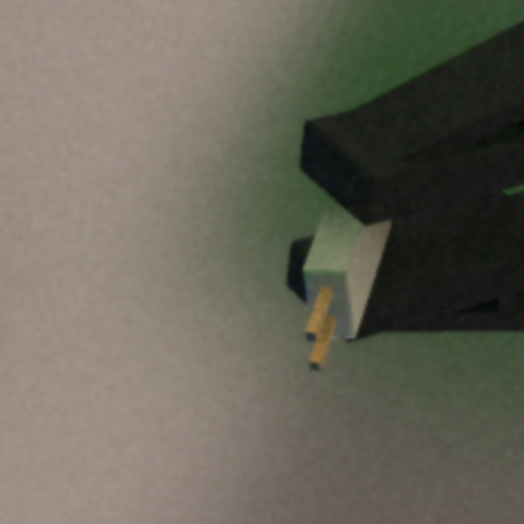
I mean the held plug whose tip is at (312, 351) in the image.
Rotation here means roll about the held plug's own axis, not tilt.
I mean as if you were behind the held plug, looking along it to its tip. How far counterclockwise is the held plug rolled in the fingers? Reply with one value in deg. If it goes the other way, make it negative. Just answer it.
-12
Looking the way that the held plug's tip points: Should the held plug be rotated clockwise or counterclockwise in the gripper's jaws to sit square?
Counterclockwise
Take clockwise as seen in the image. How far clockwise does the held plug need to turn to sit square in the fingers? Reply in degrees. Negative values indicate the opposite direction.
12
